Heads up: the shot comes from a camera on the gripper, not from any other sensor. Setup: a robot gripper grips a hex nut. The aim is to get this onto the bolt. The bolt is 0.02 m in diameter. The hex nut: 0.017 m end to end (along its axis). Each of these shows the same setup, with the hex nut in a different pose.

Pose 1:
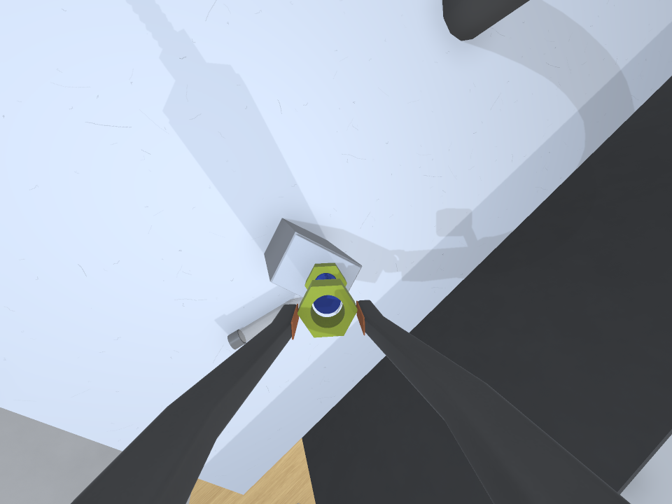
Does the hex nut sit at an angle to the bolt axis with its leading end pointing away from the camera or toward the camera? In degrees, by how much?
0.0 deg
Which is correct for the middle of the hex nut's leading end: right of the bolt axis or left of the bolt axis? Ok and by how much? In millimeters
Right, 0.1 mm

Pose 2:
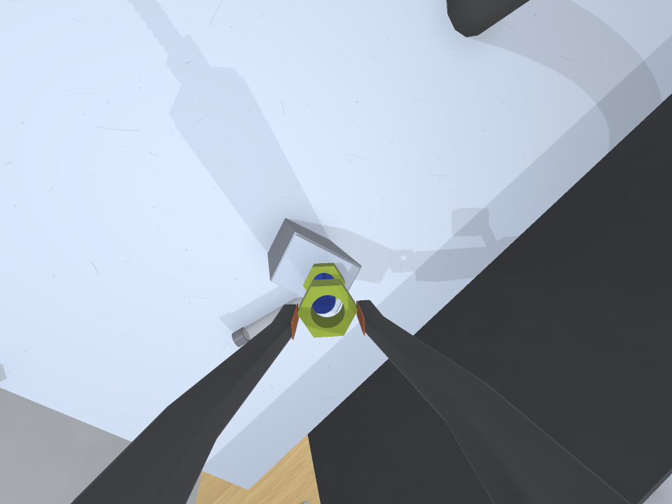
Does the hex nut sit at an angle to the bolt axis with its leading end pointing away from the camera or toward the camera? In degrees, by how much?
Away, 0.3 deg
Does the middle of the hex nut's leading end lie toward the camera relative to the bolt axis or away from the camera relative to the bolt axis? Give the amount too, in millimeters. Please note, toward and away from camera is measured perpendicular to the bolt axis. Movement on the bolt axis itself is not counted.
Toward, 0.6 mm
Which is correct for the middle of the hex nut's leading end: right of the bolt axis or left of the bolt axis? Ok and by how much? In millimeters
Right, 3.8 mm

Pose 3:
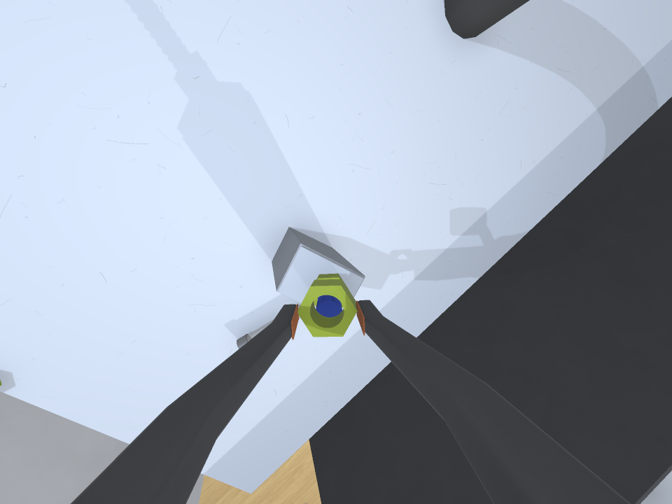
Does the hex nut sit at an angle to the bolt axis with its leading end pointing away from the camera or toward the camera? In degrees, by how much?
Away, 0.3 deg
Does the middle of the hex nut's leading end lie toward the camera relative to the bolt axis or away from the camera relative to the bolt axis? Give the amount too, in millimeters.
Toward, 11.1 mm
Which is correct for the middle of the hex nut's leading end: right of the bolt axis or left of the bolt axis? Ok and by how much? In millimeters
Right, 0.1 mm

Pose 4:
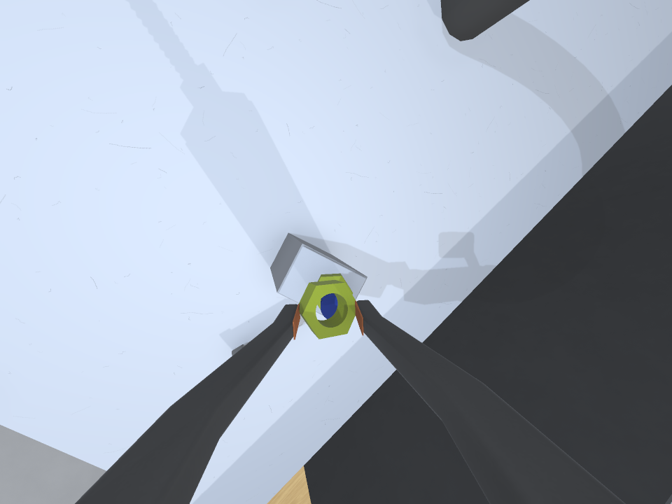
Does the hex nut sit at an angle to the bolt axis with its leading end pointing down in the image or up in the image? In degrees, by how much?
Down, 2.3 deg
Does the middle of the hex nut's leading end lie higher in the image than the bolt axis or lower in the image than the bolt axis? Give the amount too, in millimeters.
Higher, 3.9 mm
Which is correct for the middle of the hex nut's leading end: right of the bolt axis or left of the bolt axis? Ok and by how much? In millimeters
Left, 7.6 mm
